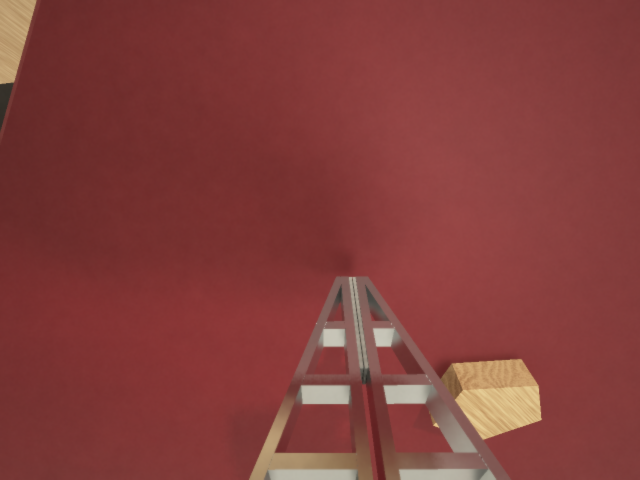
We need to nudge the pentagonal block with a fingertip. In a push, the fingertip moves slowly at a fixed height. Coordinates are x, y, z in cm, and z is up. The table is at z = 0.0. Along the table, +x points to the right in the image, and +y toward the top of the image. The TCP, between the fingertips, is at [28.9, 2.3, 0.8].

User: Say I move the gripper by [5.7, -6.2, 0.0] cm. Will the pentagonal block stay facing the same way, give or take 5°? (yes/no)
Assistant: yes
